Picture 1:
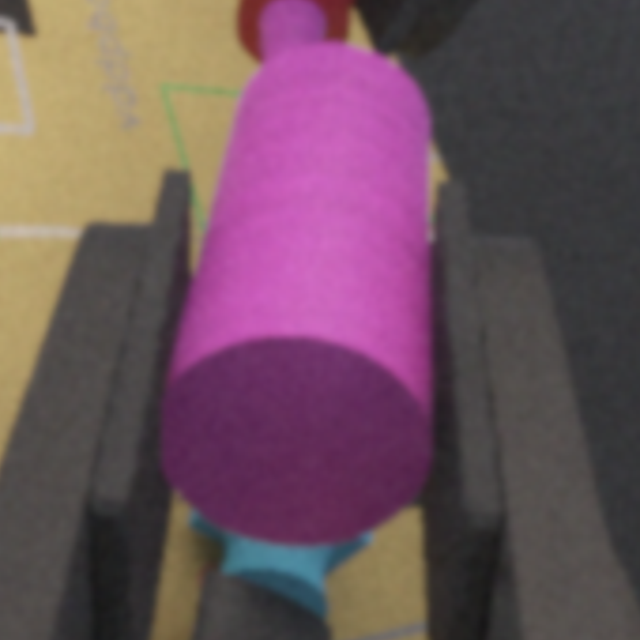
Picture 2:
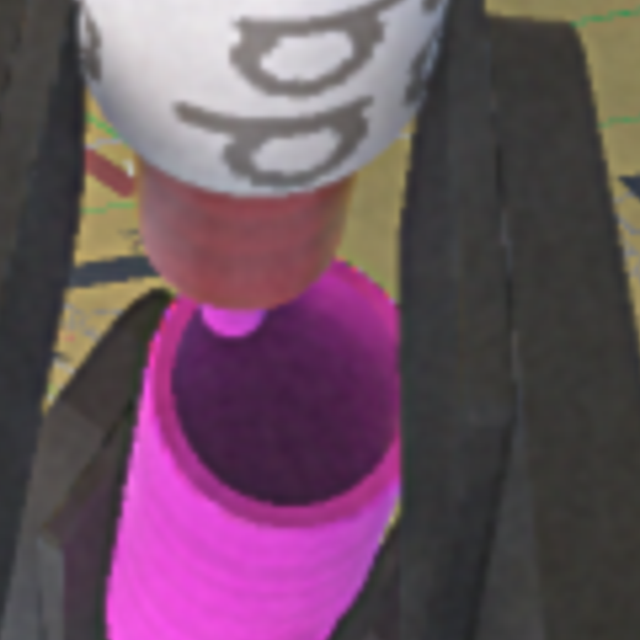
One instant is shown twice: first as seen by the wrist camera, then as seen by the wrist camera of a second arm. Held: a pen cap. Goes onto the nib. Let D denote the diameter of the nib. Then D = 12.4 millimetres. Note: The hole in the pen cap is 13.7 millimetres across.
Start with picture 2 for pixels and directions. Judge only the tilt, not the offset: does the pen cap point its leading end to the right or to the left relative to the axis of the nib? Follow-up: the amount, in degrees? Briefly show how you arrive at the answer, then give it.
Leading end at x=289, y=380
30 mm back along its center line: x=231, y=580
If it were straight, that would be at x=261, y=575
The difference has a component of 28.9 px to the left
At about 14.56 px/mm, that's 28.9 / 14.56 = 2.0 mm
Its tail end leans asin(2.0 / 30) = 4° that way, so its leading end points to the right
=> right, 4°
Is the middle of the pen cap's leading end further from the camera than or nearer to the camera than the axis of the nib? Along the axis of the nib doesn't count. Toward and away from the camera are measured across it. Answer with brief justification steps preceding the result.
Picture 2: leading end at x=289, y=380, nib at x=233, y=303
Picture 1: leading end at x=331, y=127, nib at x=286, y=90
Let g be the gap along the axis, d the offset away from picture 2's camera, and s the offset to the right in picture 2
s ≈ 3.7 mm
In picture 2 it looks 3.8 mm out along the axis: 0.43 g - 0.9 d + 0.03 s = 3.8
In picture 1 it looks 2.8 mm out along the axis: 0.57 g + 0.74 d + 0.35 s = 2.8
Solving: g = 4.9 mm, d = -1.8 mm
=> nearer
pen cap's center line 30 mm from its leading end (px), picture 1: x=298, y=397
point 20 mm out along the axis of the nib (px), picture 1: x=271, y=247
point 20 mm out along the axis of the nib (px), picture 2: x=219, y=450
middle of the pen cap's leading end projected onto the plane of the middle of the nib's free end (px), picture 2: x=294, y=341
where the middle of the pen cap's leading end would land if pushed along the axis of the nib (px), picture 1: x=333, y=94
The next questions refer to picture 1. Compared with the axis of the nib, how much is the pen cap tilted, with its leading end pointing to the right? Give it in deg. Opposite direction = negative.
3
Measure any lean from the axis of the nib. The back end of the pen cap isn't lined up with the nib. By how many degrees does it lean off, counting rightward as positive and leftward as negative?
-3°
